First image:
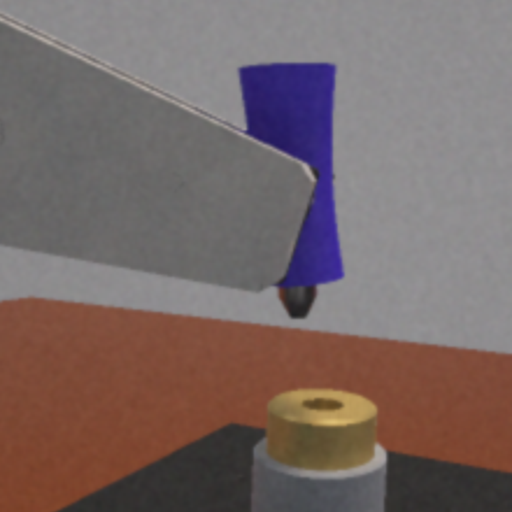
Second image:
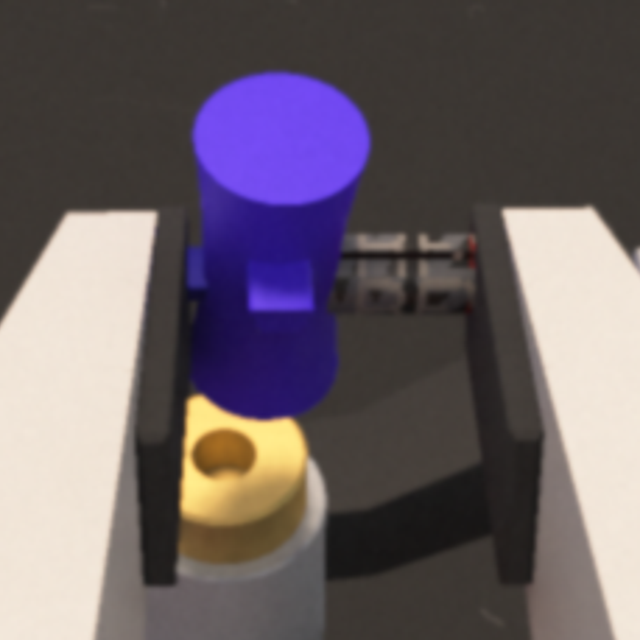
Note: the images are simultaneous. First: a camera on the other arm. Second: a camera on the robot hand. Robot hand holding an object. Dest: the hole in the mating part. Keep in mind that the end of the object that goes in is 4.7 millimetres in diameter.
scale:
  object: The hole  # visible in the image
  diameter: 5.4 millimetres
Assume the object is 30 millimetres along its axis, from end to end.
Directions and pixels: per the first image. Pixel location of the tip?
(298, 317)
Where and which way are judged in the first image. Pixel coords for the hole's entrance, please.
(322, 403)
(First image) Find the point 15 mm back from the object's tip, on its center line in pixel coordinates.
(293, 193)
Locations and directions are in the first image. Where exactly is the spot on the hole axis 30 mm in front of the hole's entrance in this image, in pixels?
(334, 165)
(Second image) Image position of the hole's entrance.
(223, 454)
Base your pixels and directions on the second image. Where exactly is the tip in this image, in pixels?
(258, 395)
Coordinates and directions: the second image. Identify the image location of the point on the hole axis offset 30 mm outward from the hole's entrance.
(211, 195)
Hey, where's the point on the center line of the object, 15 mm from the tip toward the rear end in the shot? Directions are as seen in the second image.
(269, 275)
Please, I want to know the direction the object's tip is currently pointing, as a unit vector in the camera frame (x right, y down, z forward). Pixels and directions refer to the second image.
[-0.05, 0.61, 0.79]
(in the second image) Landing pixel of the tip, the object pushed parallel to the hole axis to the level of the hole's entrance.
(260, 485)
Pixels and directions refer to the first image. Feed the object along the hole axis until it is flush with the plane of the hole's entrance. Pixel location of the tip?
(294, 409)
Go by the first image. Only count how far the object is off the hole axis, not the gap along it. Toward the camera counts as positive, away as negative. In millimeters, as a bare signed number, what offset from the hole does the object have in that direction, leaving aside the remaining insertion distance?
2.8
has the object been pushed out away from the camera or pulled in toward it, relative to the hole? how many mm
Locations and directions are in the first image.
pulled in toward the camera, 2.8 mm
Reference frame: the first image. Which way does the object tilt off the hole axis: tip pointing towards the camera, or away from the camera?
Away
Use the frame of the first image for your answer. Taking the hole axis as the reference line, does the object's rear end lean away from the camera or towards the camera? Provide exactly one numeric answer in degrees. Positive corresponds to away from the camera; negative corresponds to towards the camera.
-3
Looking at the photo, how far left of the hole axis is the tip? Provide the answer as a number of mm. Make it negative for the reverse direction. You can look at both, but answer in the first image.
+3.5
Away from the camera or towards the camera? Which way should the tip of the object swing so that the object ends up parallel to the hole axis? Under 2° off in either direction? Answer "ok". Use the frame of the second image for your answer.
Towards
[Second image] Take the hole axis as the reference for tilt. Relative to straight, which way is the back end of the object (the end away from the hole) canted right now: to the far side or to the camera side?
Camera side
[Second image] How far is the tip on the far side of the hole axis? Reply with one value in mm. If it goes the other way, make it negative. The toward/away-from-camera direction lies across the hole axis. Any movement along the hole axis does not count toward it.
-3.3
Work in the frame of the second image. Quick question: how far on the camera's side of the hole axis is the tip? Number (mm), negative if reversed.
+3.3
